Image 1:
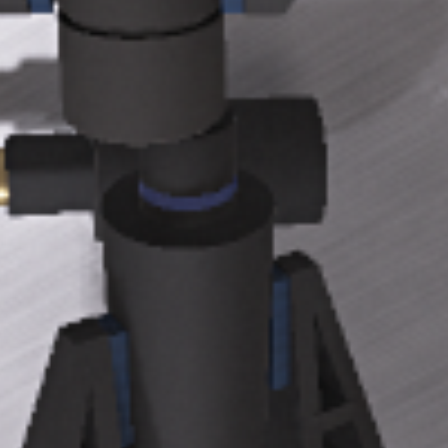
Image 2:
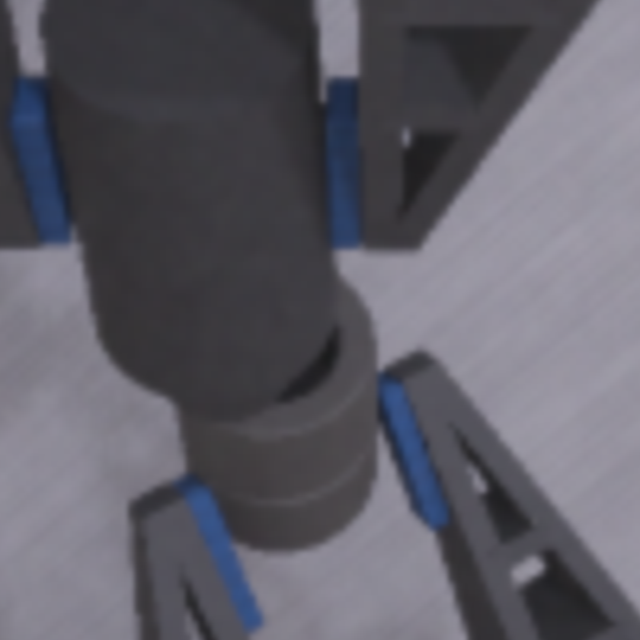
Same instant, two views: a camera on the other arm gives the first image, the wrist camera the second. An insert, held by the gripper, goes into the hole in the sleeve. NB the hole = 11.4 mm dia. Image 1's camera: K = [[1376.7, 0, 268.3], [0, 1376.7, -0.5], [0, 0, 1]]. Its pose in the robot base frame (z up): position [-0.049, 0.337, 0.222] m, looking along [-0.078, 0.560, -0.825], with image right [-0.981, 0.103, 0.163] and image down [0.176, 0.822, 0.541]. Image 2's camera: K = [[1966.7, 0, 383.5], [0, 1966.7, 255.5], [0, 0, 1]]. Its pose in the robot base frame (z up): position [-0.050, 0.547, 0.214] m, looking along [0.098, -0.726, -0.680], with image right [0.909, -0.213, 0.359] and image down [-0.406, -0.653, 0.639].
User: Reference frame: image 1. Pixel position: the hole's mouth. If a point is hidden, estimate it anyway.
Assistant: (144, 110)
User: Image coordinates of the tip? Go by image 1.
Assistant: (186, 115)
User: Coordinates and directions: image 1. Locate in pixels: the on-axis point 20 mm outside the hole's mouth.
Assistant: (150, 273)
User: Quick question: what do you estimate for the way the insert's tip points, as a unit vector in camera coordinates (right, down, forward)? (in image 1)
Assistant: [0.01, -0.93, -0.37]
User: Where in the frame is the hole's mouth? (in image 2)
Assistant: (270, 341)
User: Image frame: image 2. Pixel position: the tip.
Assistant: (225, 369)
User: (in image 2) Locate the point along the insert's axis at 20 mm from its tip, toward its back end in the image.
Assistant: (206, 226)
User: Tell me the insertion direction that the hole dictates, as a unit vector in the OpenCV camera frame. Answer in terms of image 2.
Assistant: [0.00, 0.54, 0.84]
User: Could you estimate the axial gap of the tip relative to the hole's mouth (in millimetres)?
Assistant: 0.3
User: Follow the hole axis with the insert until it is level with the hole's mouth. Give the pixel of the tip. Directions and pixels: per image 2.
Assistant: (225, 371)
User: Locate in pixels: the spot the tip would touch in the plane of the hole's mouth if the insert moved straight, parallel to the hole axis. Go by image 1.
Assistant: (186, 112)
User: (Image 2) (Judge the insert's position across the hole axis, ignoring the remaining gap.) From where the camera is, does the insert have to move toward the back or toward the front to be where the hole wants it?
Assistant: back
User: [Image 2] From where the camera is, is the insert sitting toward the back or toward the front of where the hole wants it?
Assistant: front
